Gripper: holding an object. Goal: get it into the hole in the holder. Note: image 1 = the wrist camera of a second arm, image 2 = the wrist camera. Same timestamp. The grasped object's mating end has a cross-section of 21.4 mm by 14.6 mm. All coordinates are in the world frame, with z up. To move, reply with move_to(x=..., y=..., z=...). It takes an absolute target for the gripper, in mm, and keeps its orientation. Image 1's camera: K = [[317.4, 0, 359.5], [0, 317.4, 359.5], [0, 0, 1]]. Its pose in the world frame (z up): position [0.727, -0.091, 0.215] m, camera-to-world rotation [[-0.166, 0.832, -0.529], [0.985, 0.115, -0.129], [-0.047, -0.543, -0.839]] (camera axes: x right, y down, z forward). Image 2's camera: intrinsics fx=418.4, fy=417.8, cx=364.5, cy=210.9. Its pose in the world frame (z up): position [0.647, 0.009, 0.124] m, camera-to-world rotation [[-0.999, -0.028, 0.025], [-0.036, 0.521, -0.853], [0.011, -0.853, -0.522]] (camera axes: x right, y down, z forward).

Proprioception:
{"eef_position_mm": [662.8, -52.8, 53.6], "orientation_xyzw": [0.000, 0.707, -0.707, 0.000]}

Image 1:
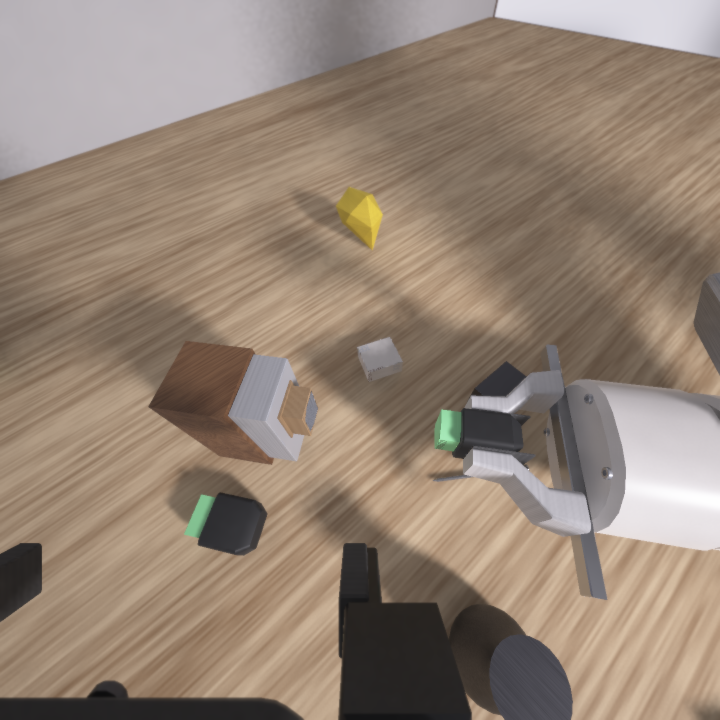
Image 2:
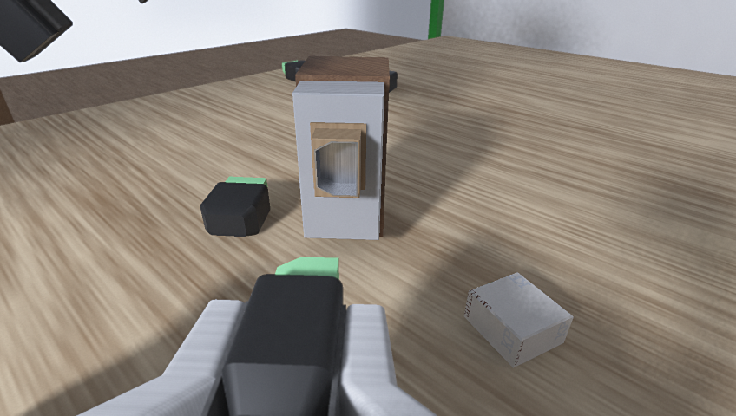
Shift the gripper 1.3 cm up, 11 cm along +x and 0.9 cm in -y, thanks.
move_to(x=772.8, y=-61.8, z=66.6)
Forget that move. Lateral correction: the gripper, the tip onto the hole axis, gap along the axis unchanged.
move_to(x=662.8, y=-52.8, z=53.6)
